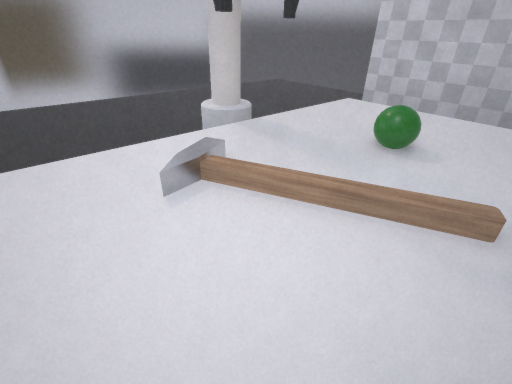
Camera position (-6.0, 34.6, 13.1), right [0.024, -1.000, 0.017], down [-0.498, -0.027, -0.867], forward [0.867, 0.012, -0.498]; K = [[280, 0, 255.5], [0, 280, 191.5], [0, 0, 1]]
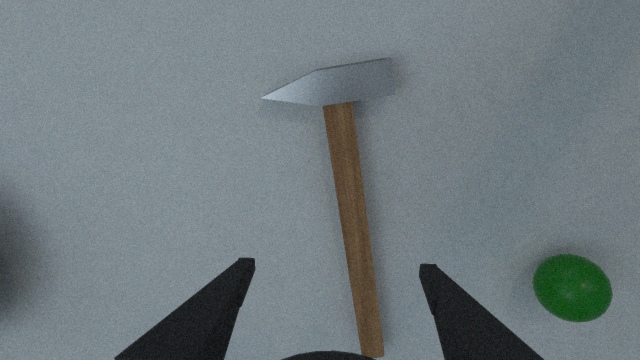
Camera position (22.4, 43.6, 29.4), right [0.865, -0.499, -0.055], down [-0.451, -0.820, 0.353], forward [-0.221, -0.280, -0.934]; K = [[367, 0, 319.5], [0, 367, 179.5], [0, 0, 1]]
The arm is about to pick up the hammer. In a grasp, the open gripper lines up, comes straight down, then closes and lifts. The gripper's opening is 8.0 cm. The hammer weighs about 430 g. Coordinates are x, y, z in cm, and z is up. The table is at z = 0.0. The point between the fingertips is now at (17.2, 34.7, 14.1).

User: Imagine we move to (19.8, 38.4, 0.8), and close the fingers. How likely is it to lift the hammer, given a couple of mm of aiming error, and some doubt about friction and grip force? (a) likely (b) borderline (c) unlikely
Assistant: a

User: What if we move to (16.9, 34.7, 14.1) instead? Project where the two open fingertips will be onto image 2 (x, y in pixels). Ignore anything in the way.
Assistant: (249, 266) and (412, 272)

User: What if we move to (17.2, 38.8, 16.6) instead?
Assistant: (185, 221) and (386, 227)

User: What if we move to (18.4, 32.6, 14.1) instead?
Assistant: (297, 287) and (459, 293)

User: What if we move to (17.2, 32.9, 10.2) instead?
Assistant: (286, 251) and (419, 255)

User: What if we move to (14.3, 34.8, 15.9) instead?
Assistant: (195, 309) and (367, 316)

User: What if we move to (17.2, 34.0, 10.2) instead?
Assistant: (276, 237) and (411, 241)
